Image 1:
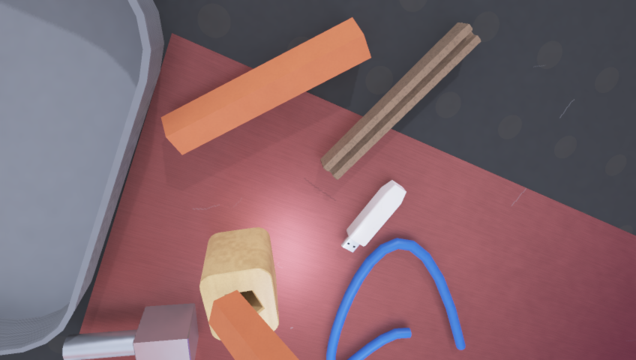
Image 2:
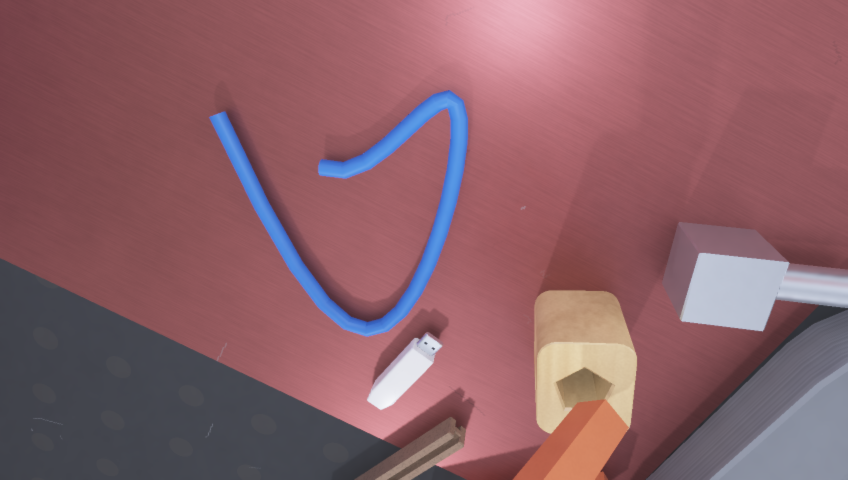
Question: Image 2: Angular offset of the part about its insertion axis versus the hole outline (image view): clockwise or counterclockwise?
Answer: clockwise

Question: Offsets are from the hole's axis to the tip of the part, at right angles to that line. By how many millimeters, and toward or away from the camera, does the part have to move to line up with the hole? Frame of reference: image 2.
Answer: 6.7 mm toward the camera.

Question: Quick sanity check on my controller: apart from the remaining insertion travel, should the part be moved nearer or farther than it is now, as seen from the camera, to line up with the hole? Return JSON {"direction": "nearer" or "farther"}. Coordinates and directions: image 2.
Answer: {"direction": "nearer"}

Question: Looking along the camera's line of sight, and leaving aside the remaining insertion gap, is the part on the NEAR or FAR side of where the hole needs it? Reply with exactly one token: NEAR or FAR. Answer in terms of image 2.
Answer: FAR

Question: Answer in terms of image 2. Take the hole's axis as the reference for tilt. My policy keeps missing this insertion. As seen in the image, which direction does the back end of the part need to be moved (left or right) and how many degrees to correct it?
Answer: Right, 29 degrees

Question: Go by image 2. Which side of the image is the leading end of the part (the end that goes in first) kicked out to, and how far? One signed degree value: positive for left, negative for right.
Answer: -29°

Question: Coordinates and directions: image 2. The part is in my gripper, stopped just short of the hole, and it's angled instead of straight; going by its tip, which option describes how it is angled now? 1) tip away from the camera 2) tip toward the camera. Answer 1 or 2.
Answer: 1

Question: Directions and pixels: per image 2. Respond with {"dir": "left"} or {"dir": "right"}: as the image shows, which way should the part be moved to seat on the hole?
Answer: {"dir": "left"}

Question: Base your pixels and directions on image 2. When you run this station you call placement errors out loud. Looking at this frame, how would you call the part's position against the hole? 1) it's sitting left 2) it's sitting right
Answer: 2

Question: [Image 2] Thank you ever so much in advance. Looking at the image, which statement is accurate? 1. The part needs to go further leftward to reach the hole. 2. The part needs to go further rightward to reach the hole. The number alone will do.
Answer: 1
